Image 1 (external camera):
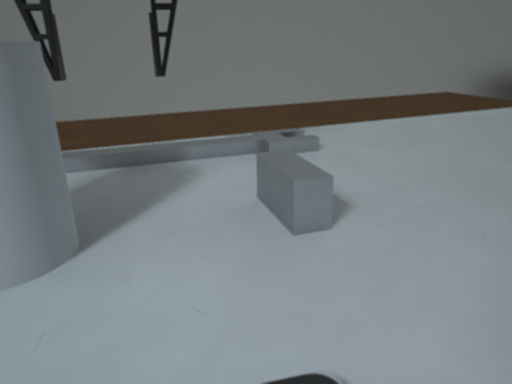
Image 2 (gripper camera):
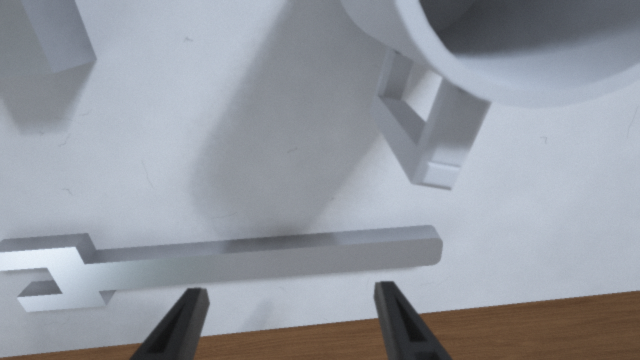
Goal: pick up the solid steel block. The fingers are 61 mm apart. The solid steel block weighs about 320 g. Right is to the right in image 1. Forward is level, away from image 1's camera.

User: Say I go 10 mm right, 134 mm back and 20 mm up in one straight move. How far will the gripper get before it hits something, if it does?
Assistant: About 46 mm
